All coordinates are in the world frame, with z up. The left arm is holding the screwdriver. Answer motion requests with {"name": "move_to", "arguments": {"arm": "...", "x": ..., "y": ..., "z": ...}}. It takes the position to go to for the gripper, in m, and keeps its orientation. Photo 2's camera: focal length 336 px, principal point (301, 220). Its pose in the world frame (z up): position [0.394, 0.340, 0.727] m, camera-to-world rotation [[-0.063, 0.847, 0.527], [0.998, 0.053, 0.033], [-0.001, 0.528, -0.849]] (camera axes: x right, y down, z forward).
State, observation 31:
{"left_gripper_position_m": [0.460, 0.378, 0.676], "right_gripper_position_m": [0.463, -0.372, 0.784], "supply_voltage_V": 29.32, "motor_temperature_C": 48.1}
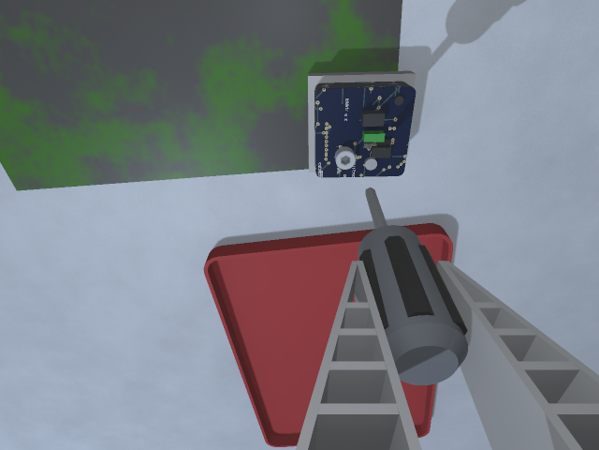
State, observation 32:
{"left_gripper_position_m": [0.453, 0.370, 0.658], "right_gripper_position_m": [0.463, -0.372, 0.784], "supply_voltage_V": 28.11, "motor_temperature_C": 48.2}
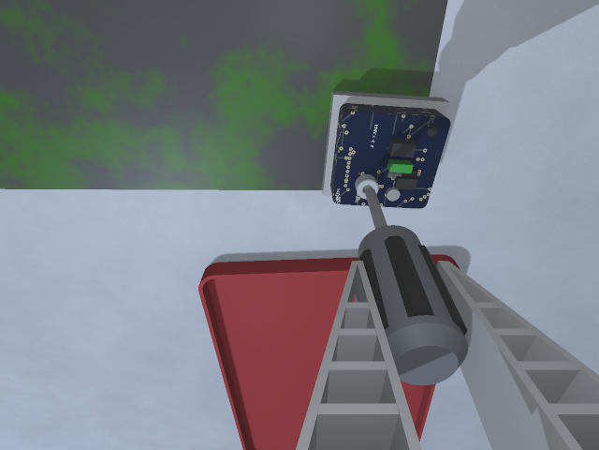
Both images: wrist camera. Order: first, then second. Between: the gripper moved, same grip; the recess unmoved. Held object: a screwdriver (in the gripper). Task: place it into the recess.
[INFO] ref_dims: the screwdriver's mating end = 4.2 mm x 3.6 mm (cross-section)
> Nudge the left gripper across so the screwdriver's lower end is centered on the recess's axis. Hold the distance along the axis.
{"name": "move_to", "arguments": {"arm": "left", "x": 0.456, "y": 0.371, "z": 0.658}}

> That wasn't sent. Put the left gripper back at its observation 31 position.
{"name": "move_to", "arguments": {"arm": "left", "x": 0.460, "y": 0.378, "z": 0.676}}
